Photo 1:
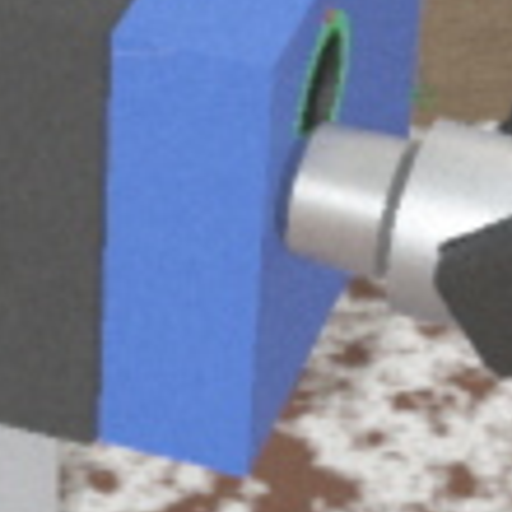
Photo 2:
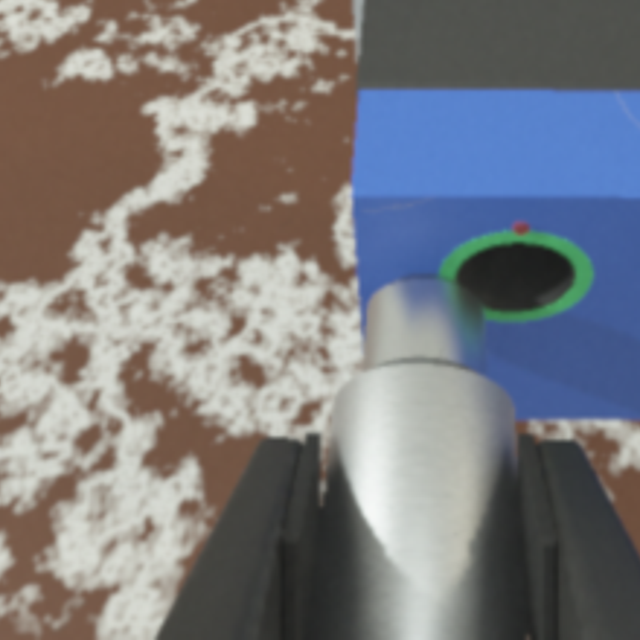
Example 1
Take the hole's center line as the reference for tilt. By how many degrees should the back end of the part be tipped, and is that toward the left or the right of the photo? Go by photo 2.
2°, toward the right.

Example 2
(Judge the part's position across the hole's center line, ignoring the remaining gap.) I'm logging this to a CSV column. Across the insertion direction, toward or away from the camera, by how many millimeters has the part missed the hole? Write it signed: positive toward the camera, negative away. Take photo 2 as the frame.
-3

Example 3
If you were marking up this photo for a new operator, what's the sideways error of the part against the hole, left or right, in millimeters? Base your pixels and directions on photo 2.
Left, 11 mm

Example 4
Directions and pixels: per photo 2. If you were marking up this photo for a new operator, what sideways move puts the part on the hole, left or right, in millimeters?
Right, 11 mm

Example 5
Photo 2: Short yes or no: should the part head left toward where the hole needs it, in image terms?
No
